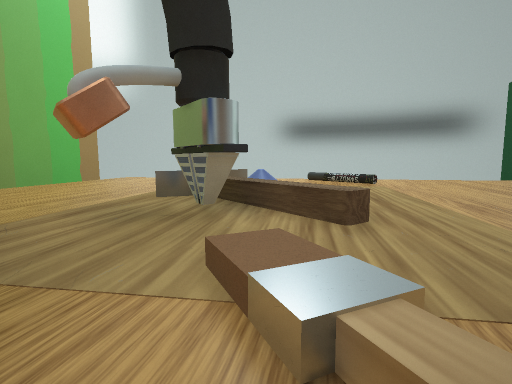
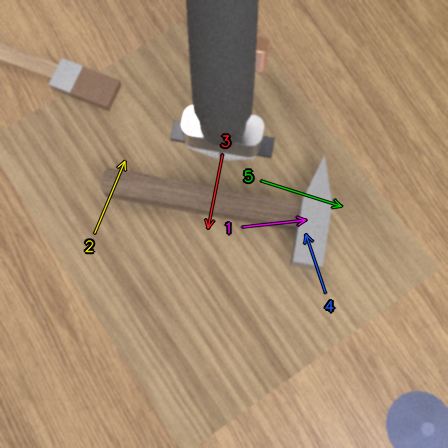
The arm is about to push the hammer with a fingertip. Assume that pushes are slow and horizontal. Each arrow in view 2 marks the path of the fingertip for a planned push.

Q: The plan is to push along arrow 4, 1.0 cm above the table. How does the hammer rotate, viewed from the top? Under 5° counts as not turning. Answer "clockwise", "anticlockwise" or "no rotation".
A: no rotation
